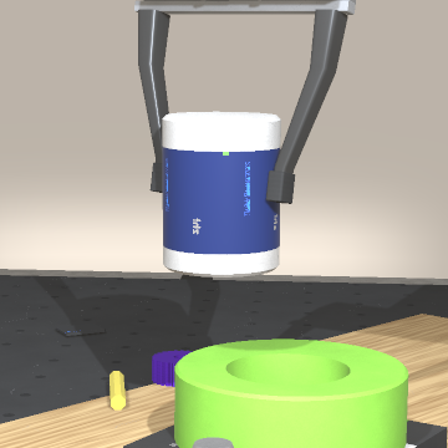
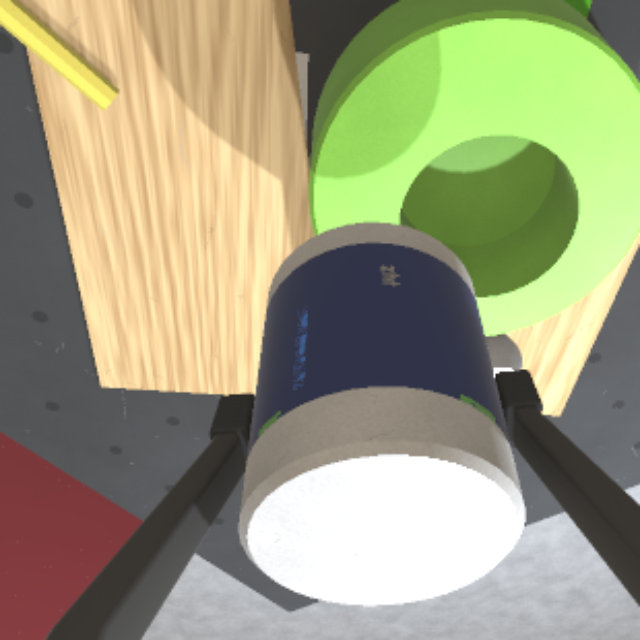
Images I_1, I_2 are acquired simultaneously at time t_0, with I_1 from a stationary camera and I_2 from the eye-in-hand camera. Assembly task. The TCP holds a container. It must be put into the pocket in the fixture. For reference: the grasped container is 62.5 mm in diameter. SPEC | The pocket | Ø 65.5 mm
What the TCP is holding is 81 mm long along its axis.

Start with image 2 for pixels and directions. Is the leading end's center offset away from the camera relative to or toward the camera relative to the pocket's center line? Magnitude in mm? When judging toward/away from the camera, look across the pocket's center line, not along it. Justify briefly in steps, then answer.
Image 2: leading end at (372, 309), pocket at (489, 223)
Image 1: leading end at (221, 266), pocket at (288, 368)
Let g be the gap along the axis, d the offset away from image 2's camera, and s the offset to the right in image 2
s ≈ -42.7 mm
In image 2 it looks 12.9 mm out along the axis: 0.53 g + 0.84 d + 0.14 s = 12.9
In image 1 it looks 53.7 mm out along the axis: 0.97 g - 0.24 d - 0.09 s = 53.7
Solving: g = 49.3 mm, d = -8.6 mm
Final answer: 8.6 mm toward
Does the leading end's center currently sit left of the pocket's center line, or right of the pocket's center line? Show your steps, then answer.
Leading end at (372, 309), pocket at (489, 223)
Gap along the axis ≈ 49.4 mm
Pushed straight in, it lands at (368, 225)
Its miss has a component of 119.2 px left
Scale that way ≈ 2.79 px/mm
Offset = 119.2 / 2.79 = 42.7 mm
Final answer: Left
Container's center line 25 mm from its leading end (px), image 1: (221, 220)
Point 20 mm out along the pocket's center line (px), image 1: (288, 331)
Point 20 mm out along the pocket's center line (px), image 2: (498, 254)
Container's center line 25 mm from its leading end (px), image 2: (375, 365)
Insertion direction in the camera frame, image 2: [-0.07, -0.70, 0.71]
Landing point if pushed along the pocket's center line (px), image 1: (220, 356)
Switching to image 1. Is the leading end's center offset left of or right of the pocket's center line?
Left
